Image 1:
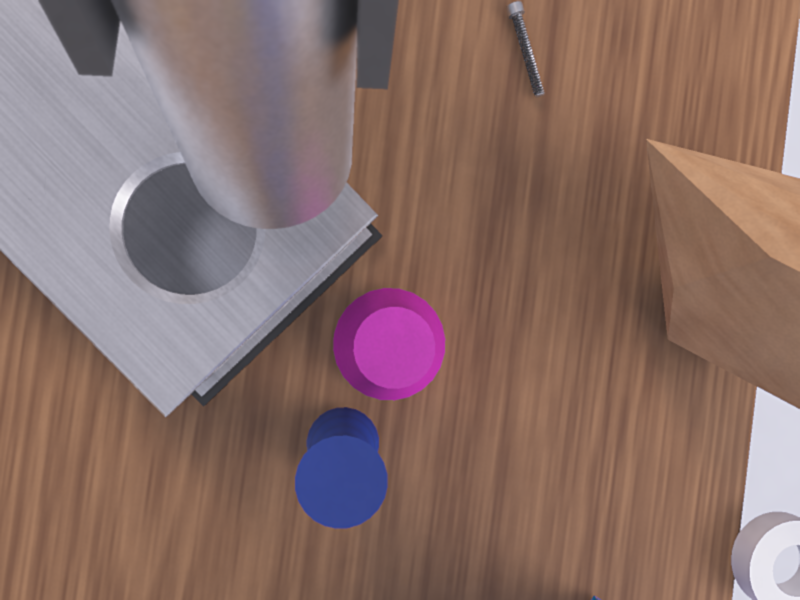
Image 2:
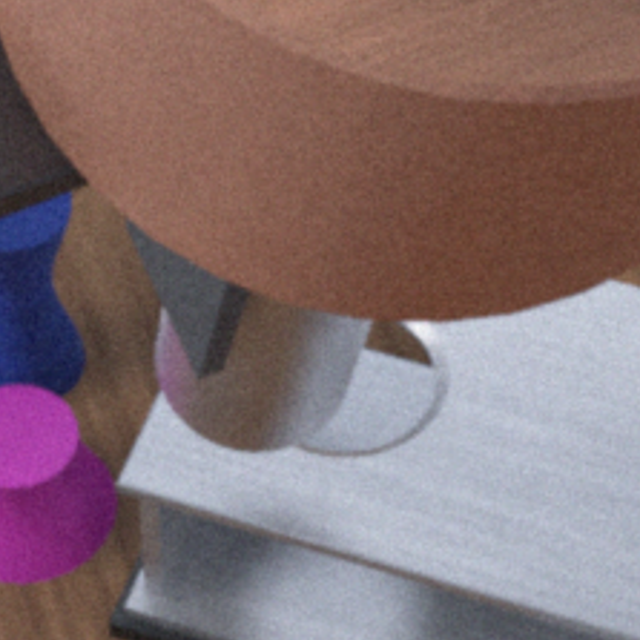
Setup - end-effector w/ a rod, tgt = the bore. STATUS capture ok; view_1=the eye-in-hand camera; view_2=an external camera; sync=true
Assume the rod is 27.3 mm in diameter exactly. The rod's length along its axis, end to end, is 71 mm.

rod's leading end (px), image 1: (271, 154)
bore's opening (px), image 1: (188, 227)
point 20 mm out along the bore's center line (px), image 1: (161, 213)
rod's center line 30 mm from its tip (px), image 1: (249, 40)
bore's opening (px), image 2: (343, 371)
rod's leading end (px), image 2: (253, 361)
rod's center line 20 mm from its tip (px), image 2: (268, 303)
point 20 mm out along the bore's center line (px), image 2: (347, 289)
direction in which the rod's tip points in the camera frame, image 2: [-0.03, 0.36, 0.93]
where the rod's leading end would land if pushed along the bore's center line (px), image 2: (253, 466)
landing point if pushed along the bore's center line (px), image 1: (285, 183)
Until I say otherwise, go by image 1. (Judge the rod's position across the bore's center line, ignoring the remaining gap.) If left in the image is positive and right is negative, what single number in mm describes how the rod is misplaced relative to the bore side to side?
-19.7 mm
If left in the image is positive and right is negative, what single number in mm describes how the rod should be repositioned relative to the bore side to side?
+19.7 mm
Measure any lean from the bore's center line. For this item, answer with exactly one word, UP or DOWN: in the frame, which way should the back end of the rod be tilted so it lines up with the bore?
DOWN
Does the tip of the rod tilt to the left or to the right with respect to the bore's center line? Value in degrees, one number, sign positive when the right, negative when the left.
-1
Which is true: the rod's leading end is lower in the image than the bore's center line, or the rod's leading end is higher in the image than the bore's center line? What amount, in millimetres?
higher, 9.4 mm
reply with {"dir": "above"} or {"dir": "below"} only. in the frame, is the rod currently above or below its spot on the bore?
{"dir": "above"}
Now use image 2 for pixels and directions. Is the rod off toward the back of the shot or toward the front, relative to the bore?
Toward the front
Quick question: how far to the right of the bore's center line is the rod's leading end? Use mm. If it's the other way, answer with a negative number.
-13.0
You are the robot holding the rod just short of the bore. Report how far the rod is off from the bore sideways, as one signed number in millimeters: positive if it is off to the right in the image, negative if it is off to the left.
-13.0 mm
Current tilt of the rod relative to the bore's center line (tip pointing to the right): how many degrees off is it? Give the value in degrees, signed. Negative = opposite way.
-6
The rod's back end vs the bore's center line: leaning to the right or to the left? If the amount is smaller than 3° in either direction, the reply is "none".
right
